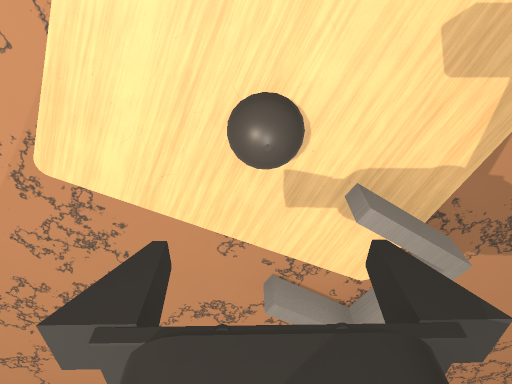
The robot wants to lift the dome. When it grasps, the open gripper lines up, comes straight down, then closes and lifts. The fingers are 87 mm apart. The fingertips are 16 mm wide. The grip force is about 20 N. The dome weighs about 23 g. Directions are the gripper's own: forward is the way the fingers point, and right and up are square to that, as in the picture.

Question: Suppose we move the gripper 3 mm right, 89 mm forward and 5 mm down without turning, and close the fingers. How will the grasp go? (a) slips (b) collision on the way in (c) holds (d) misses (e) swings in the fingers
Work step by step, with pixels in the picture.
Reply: Open fingertips: [200, 165] and [329, 165]
Their height above the table: 16 mm
Way in: clear.
The fingers overlap it by 9 mm from their tips.
They meet a corner or a slope.
That's too steep for friction to hold.
Answer: a

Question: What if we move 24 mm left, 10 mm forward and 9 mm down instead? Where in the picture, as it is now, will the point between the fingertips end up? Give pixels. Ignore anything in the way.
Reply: [217, 252]

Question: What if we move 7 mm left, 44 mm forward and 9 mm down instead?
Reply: [252, 209]

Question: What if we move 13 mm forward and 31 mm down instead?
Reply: [265, 279]

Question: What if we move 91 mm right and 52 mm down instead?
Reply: [436, 322]
